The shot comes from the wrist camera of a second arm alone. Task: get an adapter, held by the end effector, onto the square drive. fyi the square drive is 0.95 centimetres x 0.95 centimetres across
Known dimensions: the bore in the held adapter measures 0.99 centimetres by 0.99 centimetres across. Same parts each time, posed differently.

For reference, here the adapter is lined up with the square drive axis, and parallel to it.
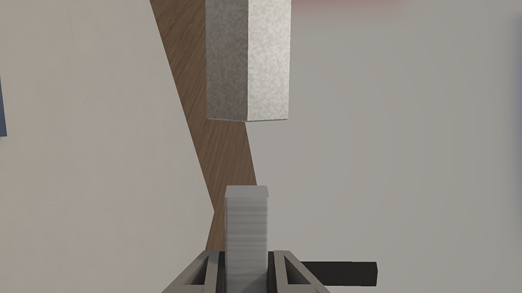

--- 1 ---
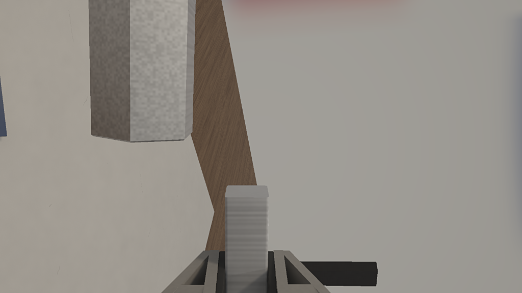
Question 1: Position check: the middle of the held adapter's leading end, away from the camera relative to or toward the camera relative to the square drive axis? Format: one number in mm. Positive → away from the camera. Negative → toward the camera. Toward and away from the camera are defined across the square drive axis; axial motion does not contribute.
-7.1
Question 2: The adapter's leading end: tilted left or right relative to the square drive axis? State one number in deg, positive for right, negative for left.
-2
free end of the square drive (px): [247, 191]
